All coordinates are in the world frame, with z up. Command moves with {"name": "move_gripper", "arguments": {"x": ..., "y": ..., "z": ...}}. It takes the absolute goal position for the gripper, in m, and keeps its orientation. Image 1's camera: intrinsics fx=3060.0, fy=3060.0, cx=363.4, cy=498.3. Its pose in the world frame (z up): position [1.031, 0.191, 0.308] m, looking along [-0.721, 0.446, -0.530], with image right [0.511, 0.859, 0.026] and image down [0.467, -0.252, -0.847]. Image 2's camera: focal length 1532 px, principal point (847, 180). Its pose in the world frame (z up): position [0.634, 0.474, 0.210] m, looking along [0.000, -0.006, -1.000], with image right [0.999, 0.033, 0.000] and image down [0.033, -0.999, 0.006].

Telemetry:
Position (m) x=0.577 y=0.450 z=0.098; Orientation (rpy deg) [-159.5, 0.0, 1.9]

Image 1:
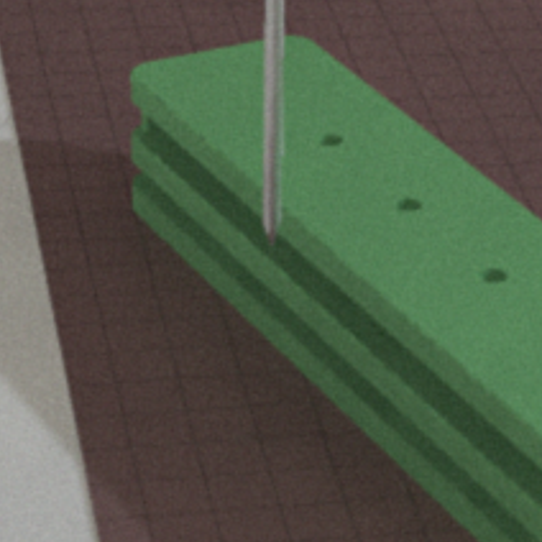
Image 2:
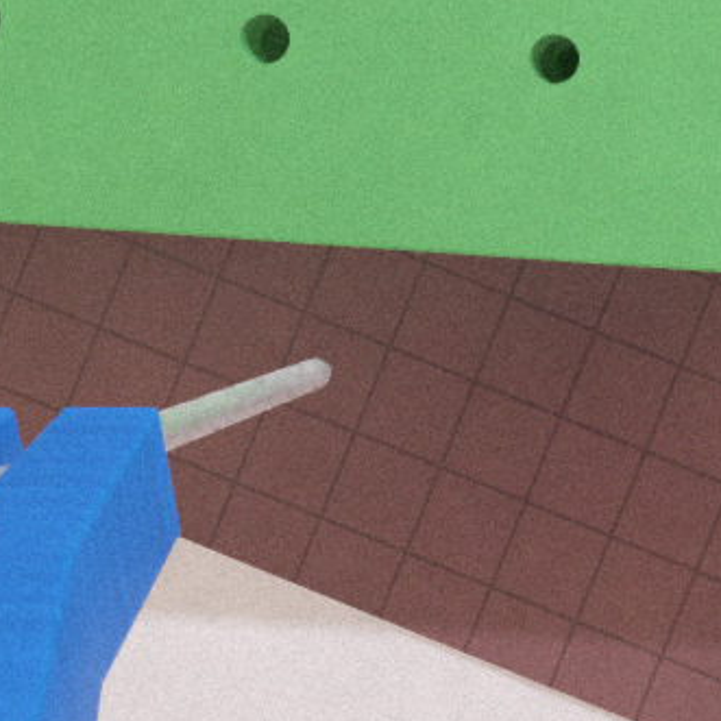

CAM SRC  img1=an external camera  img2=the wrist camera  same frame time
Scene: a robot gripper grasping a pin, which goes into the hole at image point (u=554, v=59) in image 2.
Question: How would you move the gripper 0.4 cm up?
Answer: {"name": "move_gripper", "arguments": {"x": 0.577, "y": 0.450, "z": 0.102}}
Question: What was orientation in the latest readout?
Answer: [-159.5, 0.0, 1.9]
